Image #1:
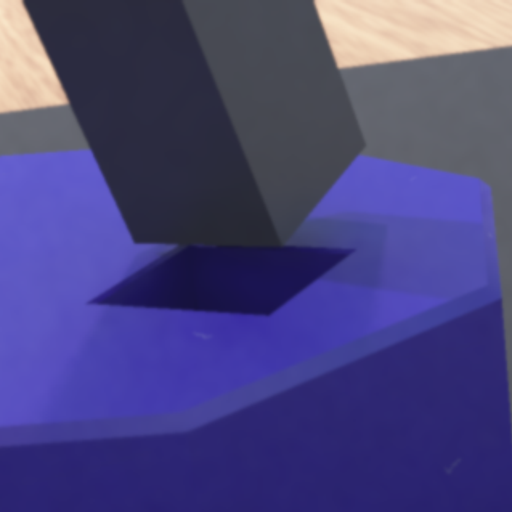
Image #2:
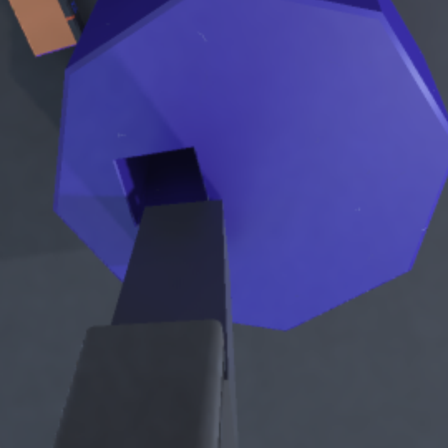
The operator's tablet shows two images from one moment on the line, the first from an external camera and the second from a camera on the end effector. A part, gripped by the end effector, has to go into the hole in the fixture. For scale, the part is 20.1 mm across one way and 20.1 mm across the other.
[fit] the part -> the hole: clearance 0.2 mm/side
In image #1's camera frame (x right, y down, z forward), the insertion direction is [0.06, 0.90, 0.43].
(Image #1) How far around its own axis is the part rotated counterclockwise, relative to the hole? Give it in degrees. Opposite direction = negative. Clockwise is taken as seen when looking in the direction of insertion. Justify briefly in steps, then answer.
Across its tip, its midline runs from (180, 193) to (325, 194)
Matched to the hole, that would run from (175, 199) to (330, 189)
So it's rolled about 6° clockwise
Answer: -6
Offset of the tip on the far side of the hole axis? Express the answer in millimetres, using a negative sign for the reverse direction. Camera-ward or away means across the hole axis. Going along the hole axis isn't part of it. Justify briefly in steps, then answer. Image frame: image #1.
Image #1: tip at (251, 194), hole at (225, 275)
Image #2: tip at (188, 239), hole at (164, 188)
Let g be the gap along the axis, d the offset away from image #1's camera, and s the offset to the right in image #1
s ≈ 4.0 mm
In image #1 it looks 8.7 mm out along the axis: 0.95 g + 0.31 d = 8.7
In image #2 it looks 8.5 mm across the axis (right is positive): 0.79 d - 0.61 s = 8.5
Solving: g = 4.6 mm, d = 13.8 mm
Answer: +13.8
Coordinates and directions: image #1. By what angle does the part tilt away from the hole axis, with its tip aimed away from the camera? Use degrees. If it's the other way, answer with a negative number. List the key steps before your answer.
If it were straight, the part would be seen about 74° from end-on
It's seen about 63° from end-on
Its back end leans 74 - 63 = 11° closer to the camera, so its tip points farther from the camera
Answer: +11
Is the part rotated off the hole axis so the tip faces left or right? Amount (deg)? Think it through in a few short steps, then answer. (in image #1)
Tip at (251, 194)
20 mm back along its center line: (186, 35)
If it were straight, that would be at (227, 15)
The difference has a component of 43.8 px left
At about 9.44 px/mm, that's 43.8 / 9.44 = 4.6 mm
Its back end leans asin(4.6 / 20) = 13° that way, so its tip points right
Answer: 13 degrees right
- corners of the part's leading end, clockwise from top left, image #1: (223, 146), (366, 145), (282, 246), (134, 243)
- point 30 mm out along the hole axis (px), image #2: (151, 257)
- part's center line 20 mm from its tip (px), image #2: (185, 265)
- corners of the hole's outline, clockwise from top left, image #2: (114, 160), (193, 147), (211, 214), (136, 226)
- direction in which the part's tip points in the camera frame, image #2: [-0.05, -0.27, 0.96]
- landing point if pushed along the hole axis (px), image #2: (189, 229)
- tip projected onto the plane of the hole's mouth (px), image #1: (256, 234)
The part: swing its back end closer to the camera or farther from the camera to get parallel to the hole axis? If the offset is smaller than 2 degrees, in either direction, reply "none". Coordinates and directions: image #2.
farther
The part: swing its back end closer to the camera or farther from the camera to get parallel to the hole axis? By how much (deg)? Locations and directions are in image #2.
18 degrees farther
